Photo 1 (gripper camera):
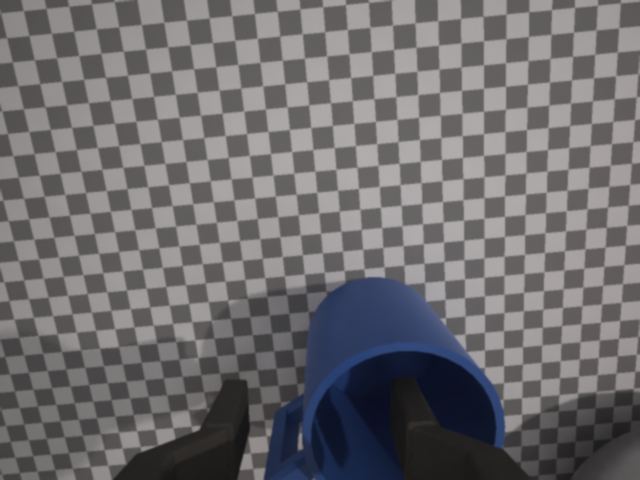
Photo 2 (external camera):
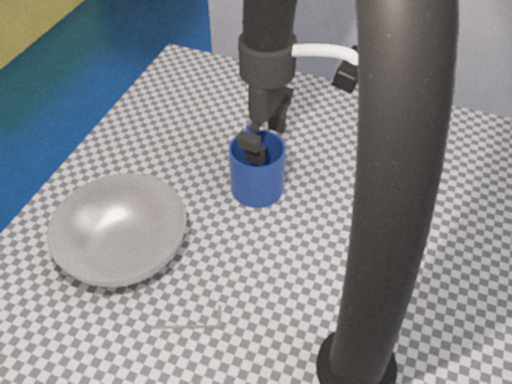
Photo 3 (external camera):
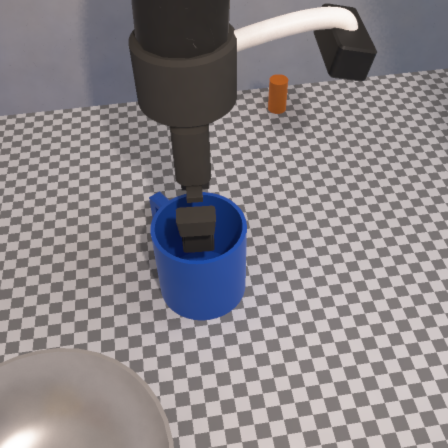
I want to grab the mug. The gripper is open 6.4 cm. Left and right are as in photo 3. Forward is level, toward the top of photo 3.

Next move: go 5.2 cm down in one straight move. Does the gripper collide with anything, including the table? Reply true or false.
true
